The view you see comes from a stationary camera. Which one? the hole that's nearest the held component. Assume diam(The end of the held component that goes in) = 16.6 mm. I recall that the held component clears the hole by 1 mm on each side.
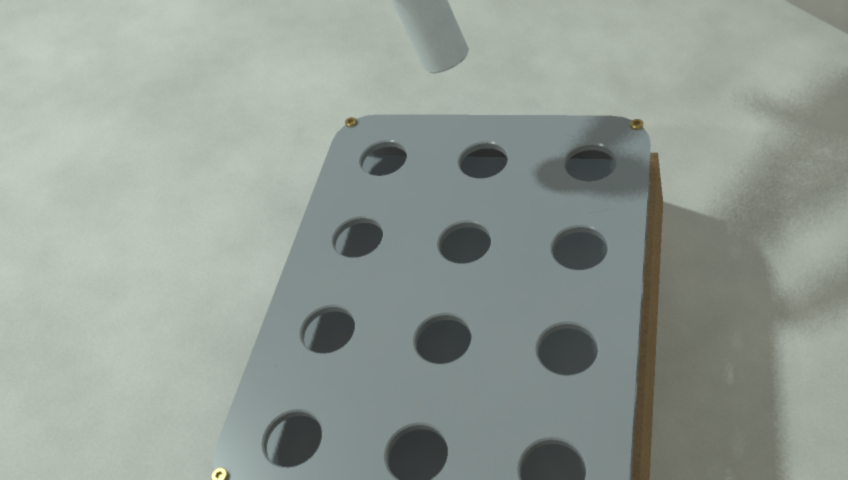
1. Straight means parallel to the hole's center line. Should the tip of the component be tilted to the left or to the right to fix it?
The tip should be tilted to the left.
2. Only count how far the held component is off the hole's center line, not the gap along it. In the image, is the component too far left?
Yes
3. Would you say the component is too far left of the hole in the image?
Yes
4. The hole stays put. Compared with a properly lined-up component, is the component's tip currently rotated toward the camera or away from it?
The tip is rotated 15° toward the camera.
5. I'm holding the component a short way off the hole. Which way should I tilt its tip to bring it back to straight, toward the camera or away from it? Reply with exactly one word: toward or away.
away
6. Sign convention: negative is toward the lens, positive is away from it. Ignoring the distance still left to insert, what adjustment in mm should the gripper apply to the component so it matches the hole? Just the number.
-2.8
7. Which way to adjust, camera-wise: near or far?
Near.
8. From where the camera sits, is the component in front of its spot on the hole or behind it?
behind
